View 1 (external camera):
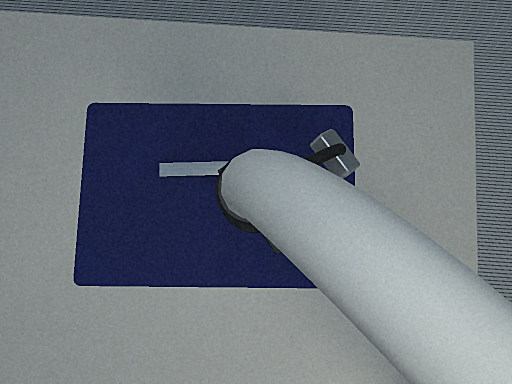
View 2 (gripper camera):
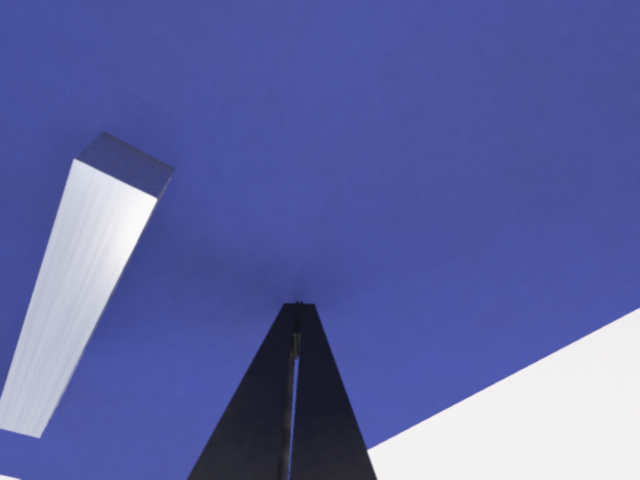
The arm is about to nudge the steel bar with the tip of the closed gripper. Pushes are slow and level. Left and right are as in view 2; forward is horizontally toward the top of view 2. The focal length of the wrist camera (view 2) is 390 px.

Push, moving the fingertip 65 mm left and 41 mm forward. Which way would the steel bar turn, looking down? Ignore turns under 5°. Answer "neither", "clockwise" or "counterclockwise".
counterclockwise

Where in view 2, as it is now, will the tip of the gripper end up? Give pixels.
(69, 219)

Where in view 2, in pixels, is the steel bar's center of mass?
(62, 327)

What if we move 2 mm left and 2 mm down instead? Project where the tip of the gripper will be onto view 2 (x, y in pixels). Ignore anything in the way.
(294, 308)
